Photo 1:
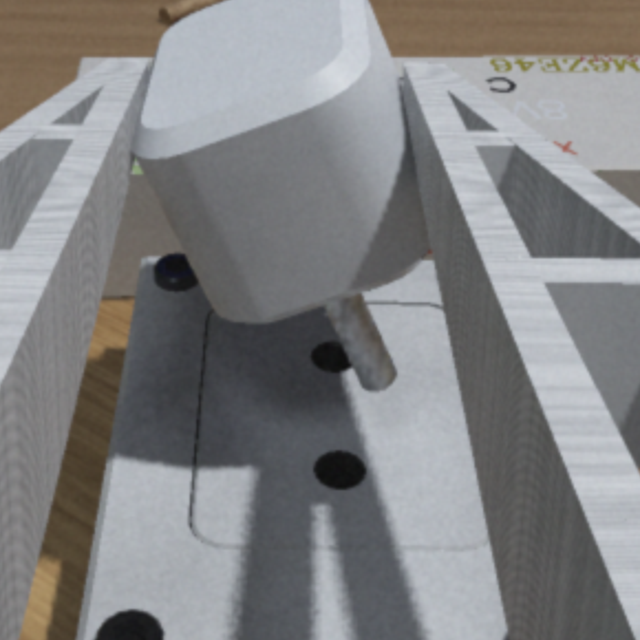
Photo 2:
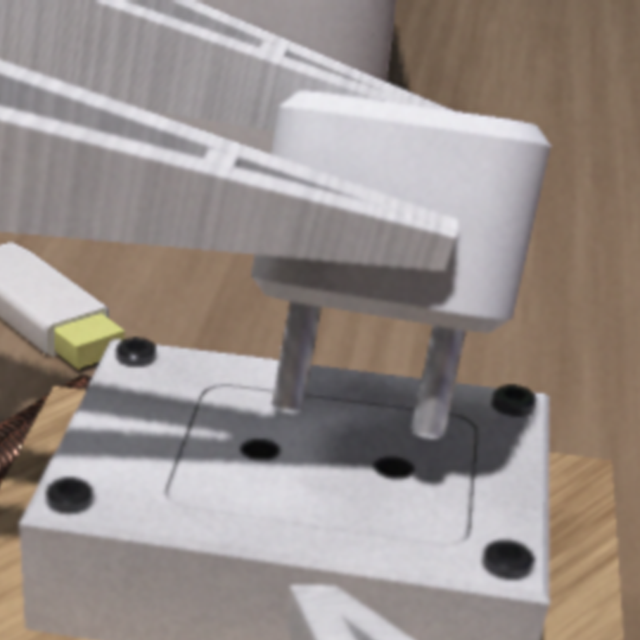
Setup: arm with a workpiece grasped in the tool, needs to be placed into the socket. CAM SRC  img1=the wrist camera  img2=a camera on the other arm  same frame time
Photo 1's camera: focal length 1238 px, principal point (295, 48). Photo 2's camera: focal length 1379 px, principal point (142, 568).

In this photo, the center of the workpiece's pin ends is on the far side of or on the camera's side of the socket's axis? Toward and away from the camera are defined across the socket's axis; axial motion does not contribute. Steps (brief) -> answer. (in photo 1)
Photo 1: leading end at (375, 328), socket at (336, 410)
Photo 2: leading end at (356, 422), socket at (326, 458)
Let g be the gap along the axis, d the offset away from photo 1's camera, and s the offset to the right in photo 1
s ≈ 4.1 mm
In photo 1 it looks 9.5 mm out along the axis: 0.73 g + 0.68 d - 0.01 s = 9.5
In photo 2 it looks 3.4 mm across the axis (right is positive): 0.99 d - 0.15 s = 3.4
Solving: g = 9.3 mm, d = 4.1 mm
=> far side
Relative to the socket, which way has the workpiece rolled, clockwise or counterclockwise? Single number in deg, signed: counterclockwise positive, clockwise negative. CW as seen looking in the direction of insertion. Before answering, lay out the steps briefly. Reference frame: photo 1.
Across its leading end, its midline runs from (359, 334) to (392, 323)
Matched to the socket, that would run from (359, 334) to (392, 323)
So it's rolled about 0°
=> 0
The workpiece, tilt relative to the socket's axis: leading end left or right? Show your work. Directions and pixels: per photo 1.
Leading end at (375, 328)
30 mm back along its center line: (280, 120)
If it were straight, that would be at (389, 109)
The difference has a component of 108.5 px left
At about 9.18 px/mm, that's 108.5 / 9.18 = 11.8 mm
Its back end leans asin(11.8 / 30) = 23° that way, so its leading end points right
=> right
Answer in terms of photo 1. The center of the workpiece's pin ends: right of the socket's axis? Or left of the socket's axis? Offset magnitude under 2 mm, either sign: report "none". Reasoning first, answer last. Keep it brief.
Leading end at (375, 328), socket at (336, 410)
Gap along the axis ≈ 9.4 mm
Pushed straight in, it lands at (372, 389)
Its miss has a component of 34.0 px right
Scale that way ≈ 8.28 px/mm
Offset = 34.0 / 8.28 = 4.1 mm
=> right
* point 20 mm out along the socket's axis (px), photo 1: (343, 274)
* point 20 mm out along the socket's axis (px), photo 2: (341, 333)
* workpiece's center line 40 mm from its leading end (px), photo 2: (416, 113)
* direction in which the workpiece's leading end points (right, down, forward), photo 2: [-0.15, 0.95, 0.29]
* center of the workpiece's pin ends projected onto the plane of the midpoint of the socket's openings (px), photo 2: (348, 479)
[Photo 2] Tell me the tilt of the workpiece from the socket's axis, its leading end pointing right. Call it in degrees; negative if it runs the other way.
-4
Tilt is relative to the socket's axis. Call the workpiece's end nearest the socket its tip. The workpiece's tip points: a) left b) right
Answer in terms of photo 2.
a
